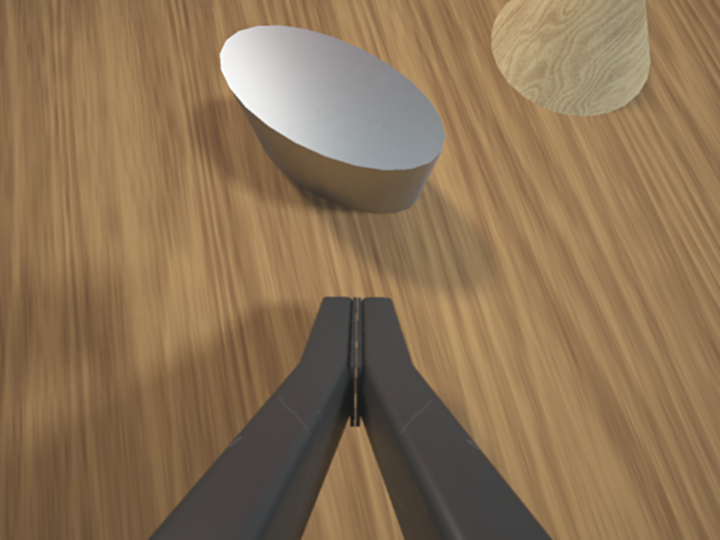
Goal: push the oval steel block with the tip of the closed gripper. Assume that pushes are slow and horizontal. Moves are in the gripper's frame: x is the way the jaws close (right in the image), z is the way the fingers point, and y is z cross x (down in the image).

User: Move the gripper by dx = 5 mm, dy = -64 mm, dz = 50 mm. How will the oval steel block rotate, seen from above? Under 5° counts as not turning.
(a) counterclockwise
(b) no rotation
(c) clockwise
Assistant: a

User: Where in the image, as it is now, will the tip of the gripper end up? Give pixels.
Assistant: (373, 104)

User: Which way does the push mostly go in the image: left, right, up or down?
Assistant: up

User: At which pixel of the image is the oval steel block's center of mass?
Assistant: (334, 130)

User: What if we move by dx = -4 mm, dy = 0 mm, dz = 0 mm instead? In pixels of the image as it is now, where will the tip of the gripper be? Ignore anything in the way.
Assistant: (344, 324)
